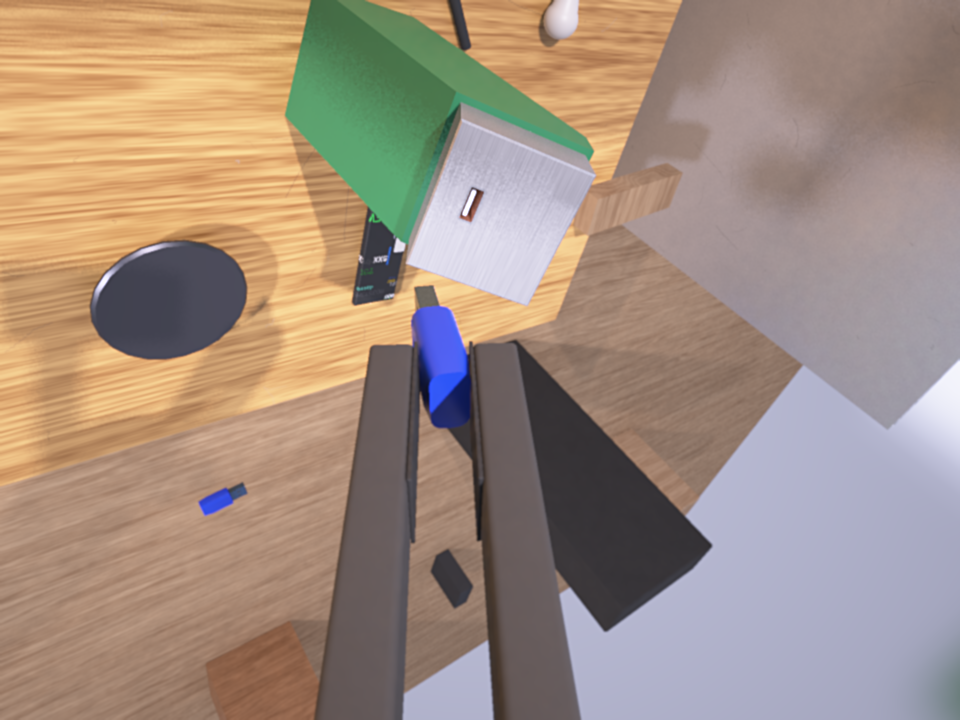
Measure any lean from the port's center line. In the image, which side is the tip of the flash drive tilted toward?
Left
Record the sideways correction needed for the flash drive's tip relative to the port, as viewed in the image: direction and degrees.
Right, 11°
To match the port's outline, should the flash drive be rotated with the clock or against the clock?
with
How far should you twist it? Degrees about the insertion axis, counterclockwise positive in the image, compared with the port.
-21
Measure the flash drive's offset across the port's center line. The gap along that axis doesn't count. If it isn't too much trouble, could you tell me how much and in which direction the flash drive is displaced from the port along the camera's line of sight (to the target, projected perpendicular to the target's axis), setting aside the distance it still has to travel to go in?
8.6 mm toward the camera
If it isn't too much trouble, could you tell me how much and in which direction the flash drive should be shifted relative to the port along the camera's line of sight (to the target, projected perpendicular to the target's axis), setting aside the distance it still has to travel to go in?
8.6 mm away from the camera
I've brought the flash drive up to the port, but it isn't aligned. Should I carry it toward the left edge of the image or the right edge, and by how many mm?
The right edge, 13.0 mm
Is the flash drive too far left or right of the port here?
left
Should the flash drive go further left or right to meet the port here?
right
